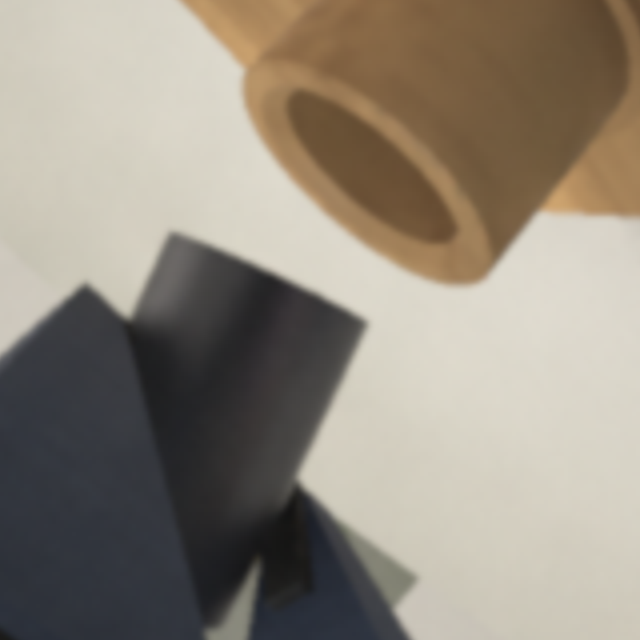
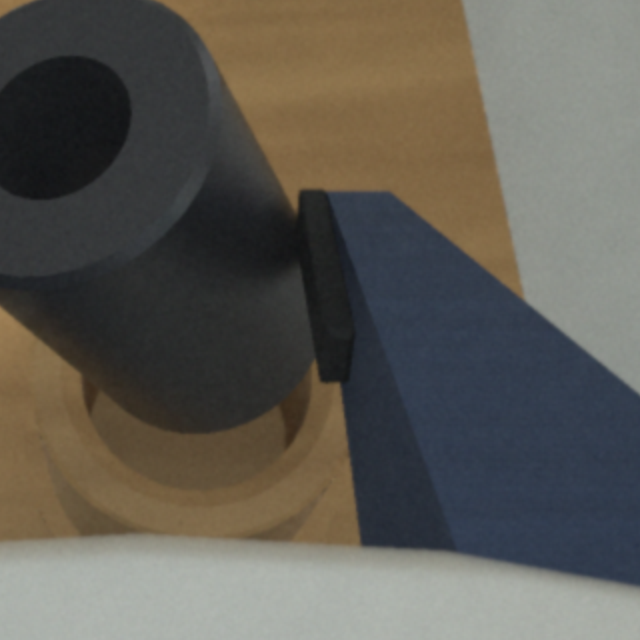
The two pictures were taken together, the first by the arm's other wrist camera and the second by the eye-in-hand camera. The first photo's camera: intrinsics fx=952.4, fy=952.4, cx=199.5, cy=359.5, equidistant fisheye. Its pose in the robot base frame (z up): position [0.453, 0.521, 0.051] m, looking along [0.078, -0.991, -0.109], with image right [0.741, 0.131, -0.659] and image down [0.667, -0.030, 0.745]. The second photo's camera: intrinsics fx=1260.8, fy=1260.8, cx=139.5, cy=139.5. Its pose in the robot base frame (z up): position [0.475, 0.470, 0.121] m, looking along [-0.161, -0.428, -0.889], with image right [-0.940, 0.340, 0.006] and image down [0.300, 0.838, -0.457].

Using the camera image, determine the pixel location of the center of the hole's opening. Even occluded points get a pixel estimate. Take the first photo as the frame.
[359, 181]
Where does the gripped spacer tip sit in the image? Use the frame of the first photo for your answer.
[269, 277]
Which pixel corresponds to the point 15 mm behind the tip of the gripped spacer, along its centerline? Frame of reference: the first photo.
[194, 439]
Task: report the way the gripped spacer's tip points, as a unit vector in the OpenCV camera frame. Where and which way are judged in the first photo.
[0.42, -0.91, -0.05]
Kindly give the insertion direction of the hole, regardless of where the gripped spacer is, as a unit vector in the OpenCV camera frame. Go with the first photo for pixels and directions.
[0.66, -0.74, 0.11]
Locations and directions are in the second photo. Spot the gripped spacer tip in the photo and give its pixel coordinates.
[203, 308]
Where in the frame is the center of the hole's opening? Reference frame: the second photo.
[197, 367]
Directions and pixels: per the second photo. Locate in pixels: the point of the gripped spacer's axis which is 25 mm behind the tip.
[79, 156]
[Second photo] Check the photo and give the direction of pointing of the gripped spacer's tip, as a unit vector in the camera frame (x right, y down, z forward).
[0.32, 0.45, 0.83]
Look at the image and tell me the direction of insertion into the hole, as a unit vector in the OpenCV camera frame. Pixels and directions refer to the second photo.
[-0.01, 0.46, 0.89]
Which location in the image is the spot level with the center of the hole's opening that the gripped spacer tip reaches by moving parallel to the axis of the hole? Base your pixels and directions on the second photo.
[196, 356]
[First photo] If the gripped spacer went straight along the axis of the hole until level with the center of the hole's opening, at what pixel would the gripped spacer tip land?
[354, 181]
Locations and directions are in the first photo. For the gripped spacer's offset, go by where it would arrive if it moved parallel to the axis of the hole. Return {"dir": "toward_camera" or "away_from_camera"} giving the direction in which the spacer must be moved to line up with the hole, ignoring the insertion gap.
{"dir": "toward_camera"}
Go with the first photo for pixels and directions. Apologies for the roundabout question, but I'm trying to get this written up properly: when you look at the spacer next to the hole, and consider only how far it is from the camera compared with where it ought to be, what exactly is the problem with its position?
It's too far from the camera
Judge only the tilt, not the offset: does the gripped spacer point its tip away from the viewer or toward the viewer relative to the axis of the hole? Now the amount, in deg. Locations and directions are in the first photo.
toward, 9.5°
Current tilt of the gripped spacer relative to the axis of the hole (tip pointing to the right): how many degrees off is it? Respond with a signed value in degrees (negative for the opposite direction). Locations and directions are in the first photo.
-16.7
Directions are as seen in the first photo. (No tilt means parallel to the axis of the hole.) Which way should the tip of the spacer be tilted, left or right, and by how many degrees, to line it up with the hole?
Right, 16.7 degrees
